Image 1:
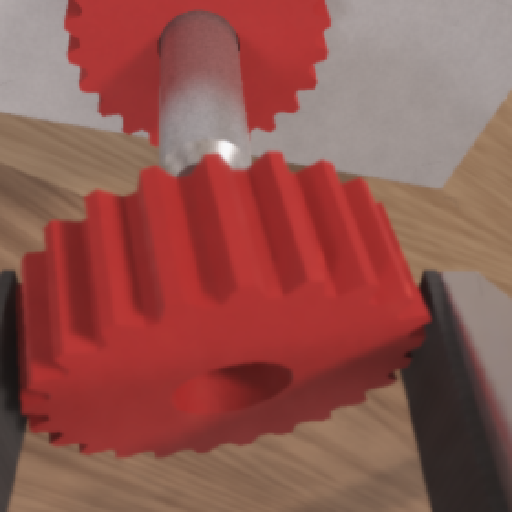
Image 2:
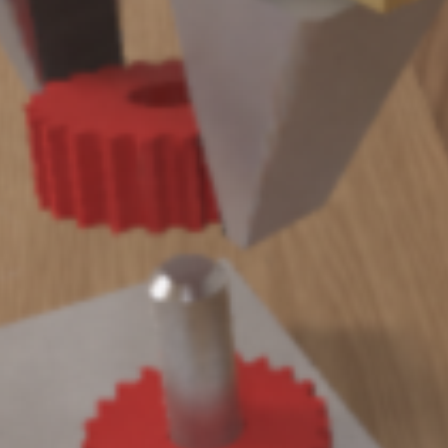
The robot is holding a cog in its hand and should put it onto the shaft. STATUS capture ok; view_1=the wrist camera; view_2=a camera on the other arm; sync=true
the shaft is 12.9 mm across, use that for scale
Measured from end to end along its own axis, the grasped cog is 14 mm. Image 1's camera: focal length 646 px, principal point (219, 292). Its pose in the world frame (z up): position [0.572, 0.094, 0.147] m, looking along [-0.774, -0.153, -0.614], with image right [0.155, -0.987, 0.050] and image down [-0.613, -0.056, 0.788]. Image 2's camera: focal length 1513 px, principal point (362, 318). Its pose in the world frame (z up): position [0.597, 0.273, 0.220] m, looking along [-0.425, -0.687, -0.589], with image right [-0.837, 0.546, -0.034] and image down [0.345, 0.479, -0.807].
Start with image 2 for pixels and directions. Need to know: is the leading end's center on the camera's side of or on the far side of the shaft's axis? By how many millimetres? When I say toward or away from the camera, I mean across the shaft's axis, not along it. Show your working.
Image 2: leading end at (178, 183), shaft at (186, 268)
Image 1: leading end at (207, 279), shaft at (206, 186)
Let g be the gap along the axis, d the offset away from image 2's camera, and s the offset to the right in image 2
s ≈ 0.3 mm
In image 2 it looks 13.2 mm out along the axis: 0.83 g + 0.55 d = 13.2
In image 1 it looks -0.4 mm across the axis (right is positive): 0.83 d - 0.56 s = -0.4
Solving: g = 16.1 mm, d = -0.3 mm
Answer: Camera's side, 0.3 mm

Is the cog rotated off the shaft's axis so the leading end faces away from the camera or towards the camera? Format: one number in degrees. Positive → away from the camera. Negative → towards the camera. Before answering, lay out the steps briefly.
If it were straight, the cog would be seen about 59° from end-on
It's seen about 71° from end-on
Its back end leans 71 - 59 = 12° away from the camera, so its leading end points towards the camera
Answer: -12

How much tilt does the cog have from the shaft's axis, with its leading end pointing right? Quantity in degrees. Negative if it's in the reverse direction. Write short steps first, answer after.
Leading end at (178, 183)
10 mm back along its center line: (172, 121)
If it were straight, that would be at (171, 127)
The difference has a component of 2.2 px right
At about 6.56 px/mm, that's 2.2 / 6.56 = 0.3 mm
Its back end leans asin(0.3 / 10) = 2° that way, so its leading end points left
Answer: -2

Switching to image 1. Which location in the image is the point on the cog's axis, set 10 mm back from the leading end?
(224, 354)

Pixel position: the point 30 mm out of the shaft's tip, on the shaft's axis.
(216, 380)

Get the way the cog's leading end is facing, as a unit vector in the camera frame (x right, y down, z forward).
[-0.20, -0.85, 0.49]

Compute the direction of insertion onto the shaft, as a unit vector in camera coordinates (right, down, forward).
[-0.05, -0.79, 0.61]

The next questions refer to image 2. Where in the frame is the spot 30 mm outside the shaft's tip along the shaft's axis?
(166, 103)

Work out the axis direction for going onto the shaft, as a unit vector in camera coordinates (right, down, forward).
[0.03, 0.81, 0.59]

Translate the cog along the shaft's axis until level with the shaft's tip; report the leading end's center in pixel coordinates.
(188, 269)

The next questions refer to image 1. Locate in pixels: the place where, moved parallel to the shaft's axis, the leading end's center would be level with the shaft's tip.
(203, 187)
